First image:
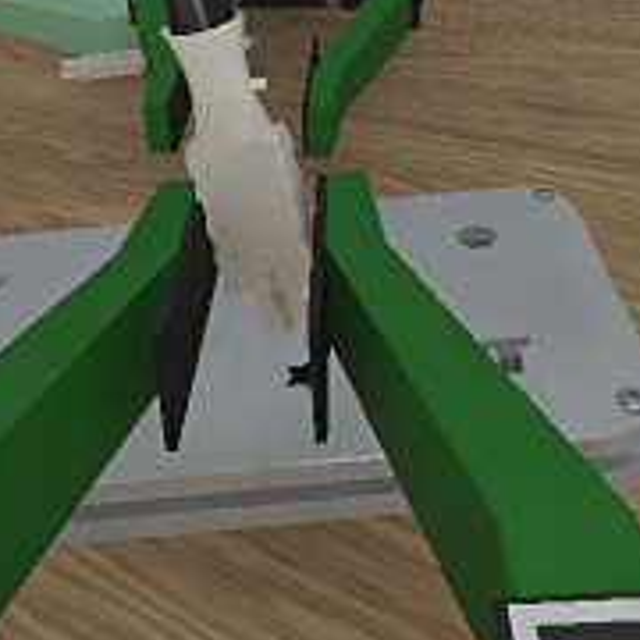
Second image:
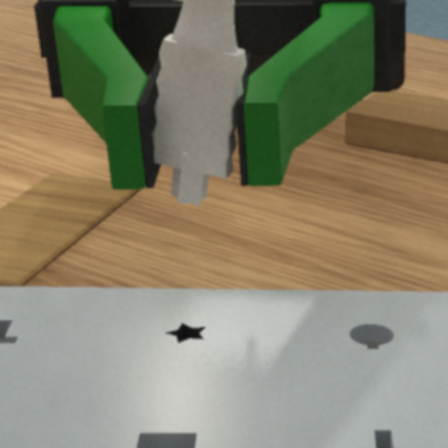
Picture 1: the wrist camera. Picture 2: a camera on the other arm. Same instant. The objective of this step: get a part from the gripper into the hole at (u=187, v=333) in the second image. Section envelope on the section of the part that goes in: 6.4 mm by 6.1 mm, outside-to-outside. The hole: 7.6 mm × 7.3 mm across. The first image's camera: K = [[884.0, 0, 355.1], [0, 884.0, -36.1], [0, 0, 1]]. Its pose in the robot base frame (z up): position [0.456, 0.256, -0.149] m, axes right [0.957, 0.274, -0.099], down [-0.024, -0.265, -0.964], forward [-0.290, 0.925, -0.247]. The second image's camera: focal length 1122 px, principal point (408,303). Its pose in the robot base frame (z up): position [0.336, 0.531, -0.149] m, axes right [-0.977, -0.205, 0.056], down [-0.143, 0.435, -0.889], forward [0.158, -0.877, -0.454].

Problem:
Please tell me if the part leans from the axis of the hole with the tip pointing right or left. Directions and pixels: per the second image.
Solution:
left

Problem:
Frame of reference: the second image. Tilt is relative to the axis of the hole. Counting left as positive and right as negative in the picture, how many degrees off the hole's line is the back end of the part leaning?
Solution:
-7°

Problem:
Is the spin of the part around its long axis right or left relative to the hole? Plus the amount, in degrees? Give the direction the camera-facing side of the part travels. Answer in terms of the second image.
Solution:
12 degrees left

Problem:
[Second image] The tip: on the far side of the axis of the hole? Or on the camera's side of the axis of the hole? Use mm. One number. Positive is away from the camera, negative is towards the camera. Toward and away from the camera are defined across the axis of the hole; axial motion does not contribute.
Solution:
13.3

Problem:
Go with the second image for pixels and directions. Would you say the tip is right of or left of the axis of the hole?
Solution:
right

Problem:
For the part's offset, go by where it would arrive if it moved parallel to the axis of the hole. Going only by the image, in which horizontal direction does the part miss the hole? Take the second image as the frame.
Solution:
Rightward
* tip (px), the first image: (286,318)
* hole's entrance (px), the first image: (305,374)
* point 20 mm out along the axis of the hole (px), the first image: (290,264)
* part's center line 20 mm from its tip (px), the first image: (250,192)
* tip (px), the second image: (188,199)
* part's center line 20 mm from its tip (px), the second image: (199,92)
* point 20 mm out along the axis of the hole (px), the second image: (183,229)
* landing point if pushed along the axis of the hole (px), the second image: (192,298)
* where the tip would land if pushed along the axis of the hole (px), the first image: (303,437)
